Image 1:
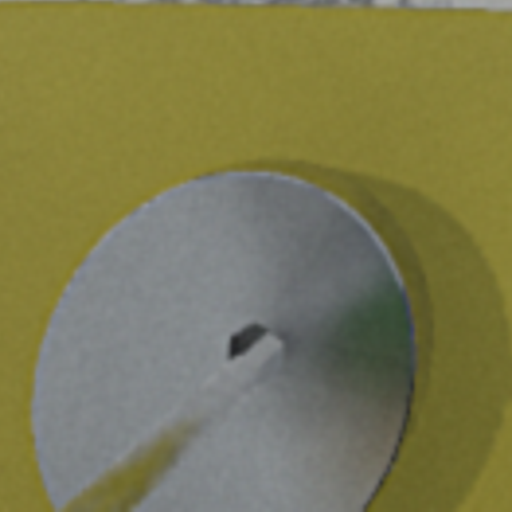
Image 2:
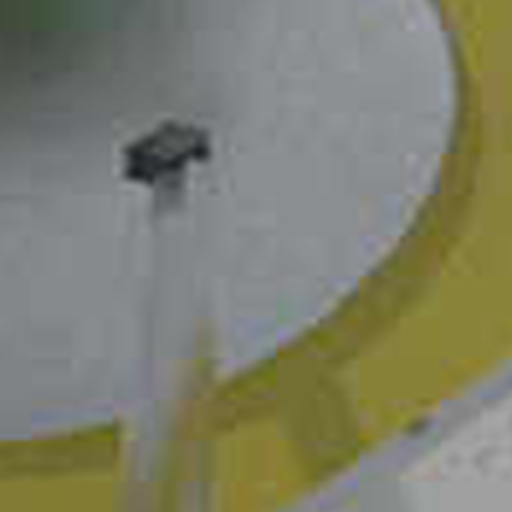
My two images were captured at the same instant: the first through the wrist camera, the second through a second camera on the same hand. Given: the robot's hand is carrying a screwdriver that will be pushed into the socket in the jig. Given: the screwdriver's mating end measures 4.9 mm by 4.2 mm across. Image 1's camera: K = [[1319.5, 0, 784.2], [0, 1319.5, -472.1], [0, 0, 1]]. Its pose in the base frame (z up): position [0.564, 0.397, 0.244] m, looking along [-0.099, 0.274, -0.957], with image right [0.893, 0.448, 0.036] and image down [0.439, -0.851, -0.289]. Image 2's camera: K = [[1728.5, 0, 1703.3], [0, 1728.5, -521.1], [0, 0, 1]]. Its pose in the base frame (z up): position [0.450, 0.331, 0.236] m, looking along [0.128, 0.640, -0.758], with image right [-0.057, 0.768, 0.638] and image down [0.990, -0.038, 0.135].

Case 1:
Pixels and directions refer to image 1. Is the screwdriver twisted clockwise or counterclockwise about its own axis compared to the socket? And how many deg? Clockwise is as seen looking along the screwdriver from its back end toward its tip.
counterclockwise, 0.3°
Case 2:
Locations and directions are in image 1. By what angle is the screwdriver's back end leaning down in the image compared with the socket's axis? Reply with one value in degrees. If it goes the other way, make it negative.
0.1
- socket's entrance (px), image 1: (251,350)
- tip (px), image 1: (267,353)
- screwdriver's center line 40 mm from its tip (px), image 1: (130,480)
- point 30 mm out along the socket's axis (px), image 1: (152,436)
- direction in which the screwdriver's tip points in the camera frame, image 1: [-0.04, 0.29, 0.96]
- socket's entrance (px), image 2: (168,158)
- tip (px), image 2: (185,183)
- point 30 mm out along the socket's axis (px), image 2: (154,339)
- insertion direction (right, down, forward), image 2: [-0.64, -0.14, 0.76]
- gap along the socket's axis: 1.0 mm
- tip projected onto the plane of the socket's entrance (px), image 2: (185,178)
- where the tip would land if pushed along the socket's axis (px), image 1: (269,350)
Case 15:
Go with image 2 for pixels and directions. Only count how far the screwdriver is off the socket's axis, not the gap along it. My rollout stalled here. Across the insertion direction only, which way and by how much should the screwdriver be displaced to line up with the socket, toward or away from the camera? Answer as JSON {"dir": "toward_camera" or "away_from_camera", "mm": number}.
{"dir": "toward_camera", "mm": 2.0}
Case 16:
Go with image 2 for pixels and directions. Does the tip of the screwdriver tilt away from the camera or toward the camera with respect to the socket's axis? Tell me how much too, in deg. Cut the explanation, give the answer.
toward, 0.3°
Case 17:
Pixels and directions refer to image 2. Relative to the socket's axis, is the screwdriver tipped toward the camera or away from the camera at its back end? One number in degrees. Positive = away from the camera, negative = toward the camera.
0.3
